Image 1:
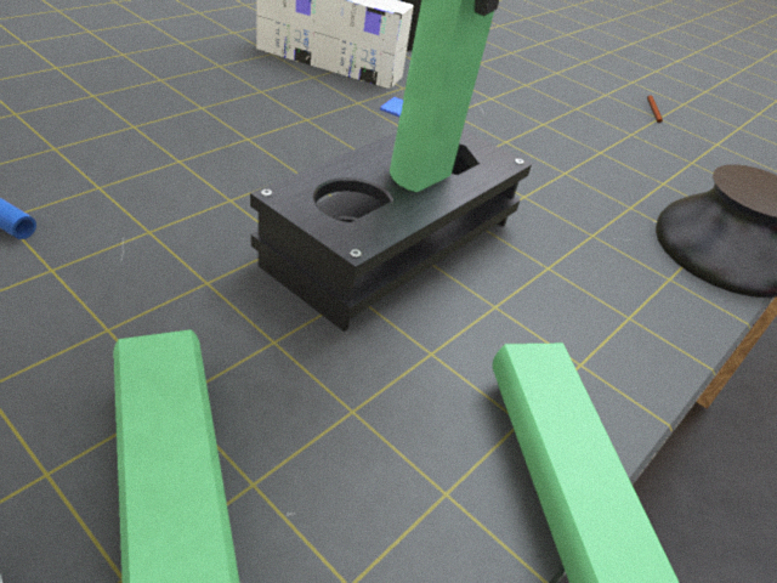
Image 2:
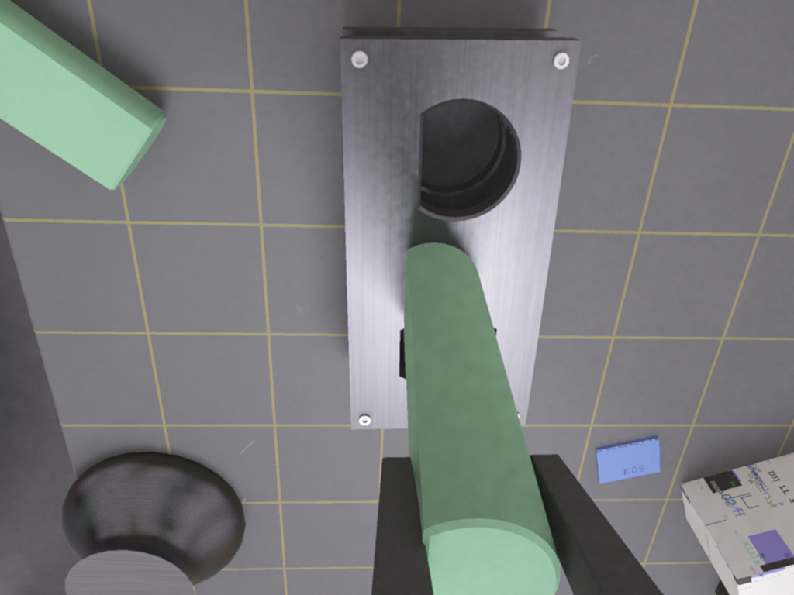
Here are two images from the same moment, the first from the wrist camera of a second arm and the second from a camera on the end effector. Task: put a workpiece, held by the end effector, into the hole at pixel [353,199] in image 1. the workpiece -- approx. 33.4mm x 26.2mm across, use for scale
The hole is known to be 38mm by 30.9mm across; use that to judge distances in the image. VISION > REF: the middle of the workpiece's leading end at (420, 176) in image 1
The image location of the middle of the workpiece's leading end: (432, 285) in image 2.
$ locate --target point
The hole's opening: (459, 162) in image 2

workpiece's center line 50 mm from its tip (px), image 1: (440, 88)
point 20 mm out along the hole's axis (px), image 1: (357, 163)
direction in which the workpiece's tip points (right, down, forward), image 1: [-0.16, 0.72, 0.67]
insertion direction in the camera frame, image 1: [-0.14, 0.74, 0.65]
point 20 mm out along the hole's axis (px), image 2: (468, 183)
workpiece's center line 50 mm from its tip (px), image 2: (442, 367)
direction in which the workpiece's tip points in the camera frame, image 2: [-0.01, -0.48, 0.88]
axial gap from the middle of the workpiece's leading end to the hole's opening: 0.5 mm
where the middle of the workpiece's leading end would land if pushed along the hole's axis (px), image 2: (432, 284)
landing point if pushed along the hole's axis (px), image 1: (420, 177)

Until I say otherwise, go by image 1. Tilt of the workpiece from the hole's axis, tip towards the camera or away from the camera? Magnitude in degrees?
away, 1°

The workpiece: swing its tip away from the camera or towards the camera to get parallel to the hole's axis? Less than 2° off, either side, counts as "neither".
neither

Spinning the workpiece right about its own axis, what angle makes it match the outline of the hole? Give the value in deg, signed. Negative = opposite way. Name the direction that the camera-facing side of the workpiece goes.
1

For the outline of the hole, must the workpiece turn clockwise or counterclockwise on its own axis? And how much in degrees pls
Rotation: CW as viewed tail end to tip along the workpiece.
counterclockwise, 1°

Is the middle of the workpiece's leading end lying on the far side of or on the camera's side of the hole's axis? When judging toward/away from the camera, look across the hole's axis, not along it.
far side

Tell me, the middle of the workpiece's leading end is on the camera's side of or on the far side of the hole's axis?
far side

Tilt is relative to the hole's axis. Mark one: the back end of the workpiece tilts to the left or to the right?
right

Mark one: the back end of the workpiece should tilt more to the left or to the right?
left
